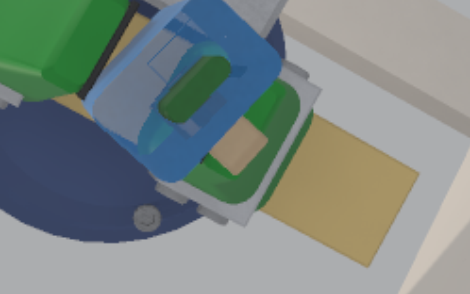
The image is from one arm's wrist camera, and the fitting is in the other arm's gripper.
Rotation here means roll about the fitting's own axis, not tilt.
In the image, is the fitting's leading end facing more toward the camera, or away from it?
Toward

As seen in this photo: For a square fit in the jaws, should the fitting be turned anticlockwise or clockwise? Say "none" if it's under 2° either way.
Anticlockwise

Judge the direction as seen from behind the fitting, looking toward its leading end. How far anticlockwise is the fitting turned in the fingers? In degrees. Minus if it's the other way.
14

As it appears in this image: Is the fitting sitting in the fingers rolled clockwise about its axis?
Yes
